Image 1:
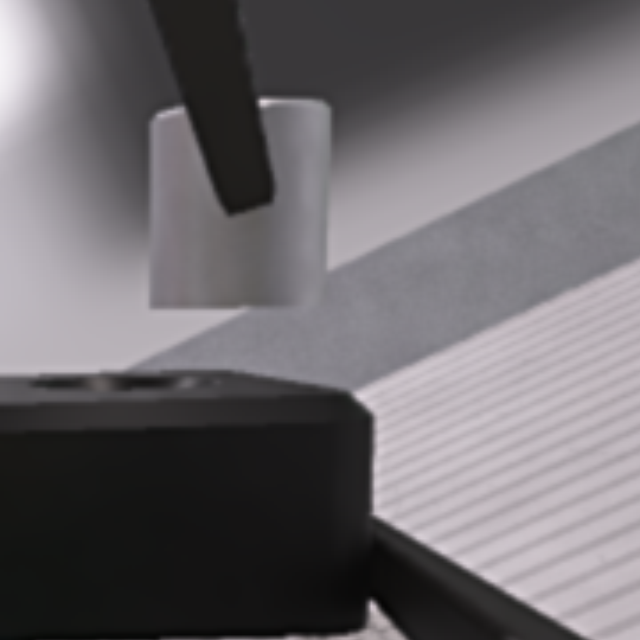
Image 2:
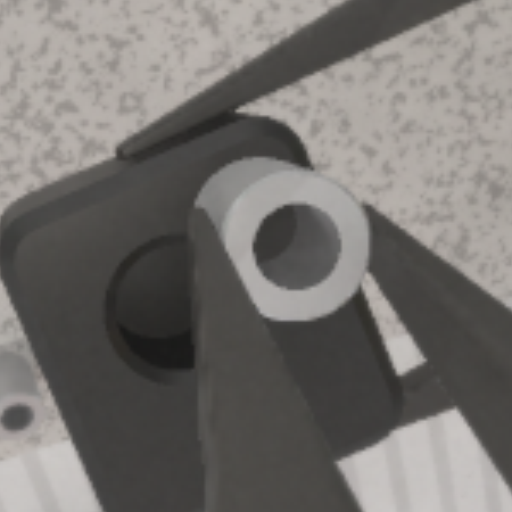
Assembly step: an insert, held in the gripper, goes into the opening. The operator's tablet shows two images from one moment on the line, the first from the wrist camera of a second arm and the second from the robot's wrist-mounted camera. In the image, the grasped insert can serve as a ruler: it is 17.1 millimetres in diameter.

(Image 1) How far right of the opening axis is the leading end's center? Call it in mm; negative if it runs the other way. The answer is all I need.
11.8
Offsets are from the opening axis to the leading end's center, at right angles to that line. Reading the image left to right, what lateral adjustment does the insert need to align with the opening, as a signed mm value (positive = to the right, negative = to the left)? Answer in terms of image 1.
-11.8 mm
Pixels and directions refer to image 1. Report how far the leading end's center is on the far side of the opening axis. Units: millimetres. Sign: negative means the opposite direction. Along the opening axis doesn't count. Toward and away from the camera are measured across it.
-9.6
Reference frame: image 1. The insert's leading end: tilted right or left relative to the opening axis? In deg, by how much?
0 degrees
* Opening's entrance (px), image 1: (120, 382)
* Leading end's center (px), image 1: (235, 306)
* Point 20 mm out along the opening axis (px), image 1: (121, 204)
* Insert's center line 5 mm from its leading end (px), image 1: (236, 257)
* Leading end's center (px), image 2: (258, 224)
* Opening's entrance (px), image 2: (181, 310)
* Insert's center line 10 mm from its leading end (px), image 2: (276, 235)
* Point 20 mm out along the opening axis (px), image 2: (208, 343)
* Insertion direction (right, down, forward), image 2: [0.00, -0.10, 0.99]
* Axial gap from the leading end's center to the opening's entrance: 8.5 mm
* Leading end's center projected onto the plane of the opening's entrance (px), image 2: (244, 216)
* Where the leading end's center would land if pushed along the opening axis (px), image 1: (234, 388)
